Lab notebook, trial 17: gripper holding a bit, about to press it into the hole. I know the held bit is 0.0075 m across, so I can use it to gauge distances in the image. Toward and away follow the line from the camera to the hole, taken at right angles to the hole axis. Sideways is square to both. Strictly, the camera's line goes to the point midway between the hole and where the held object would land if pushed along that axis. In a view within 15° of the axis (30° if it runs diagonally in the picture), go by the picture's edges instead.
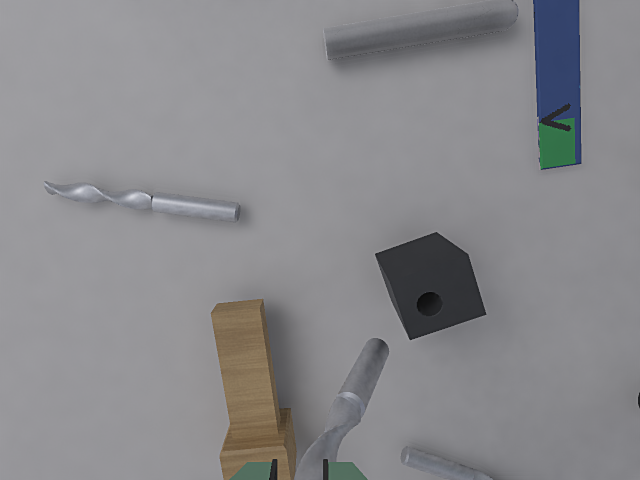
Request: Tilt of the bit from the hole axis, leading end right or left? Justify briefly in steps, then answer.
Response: Leading end at x=377, y=348
50 mm back along its center line: x=321, y=464
If it were straight, that would be at x=414, y=475
The difference has a component of 81.0 px left
At about 5.23 px/mm, that's 81.0 / 5.23 = 15.5 mm
Its tail end leans asin(15.5 / 50) = 18° that way, so its leading end points right
=> Right

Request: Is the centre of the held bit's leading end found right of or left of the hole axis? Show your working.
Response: Leading end at x=377, y=348, hole at x=429, y=304
Gap along the axis ≈ 6.3 mm
Pushed straight in, it lands at x=374, y=339
Its miss has a component of 64.8 px left
Scale that way ≈ 3.19 px/mm
Offset = 64.8 / 3.19 = 20.3 mm
=> Left

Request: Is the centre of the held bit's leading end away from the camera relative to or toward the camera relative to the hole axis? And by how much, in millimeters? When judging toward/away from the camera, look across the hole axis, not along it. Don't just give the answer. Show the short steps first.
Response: Leading end at x=377, y=348, hole at x=429, y=304
Gap along the axis ≈ 6.3 mm
Pushed straight in, it lands at x=374, y=339
Its miss has a component of 9.0 px away from the camera
Scale that way ≈ 2.96 px/mm
Offset = 9.0 / 2.96 = 3.0 mm
=> Away, 3.0 mm

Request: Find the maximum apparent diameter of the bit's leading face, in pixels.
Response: 20 px

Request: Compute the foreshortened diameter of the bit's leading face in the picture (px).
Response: 17 px

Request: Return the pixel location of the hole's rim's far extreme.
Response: x=434, y=315

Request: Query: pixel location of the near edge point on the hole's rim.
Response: x=424, y=293

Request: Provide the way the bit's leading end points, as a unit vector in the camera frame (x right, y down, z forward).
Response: [0.34, -0.20, 0.92]

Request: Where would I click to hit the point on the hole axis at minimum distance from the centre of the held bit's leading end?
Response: x=435, y=312

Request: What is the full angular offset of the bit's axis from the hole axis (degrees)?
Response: 20 deg
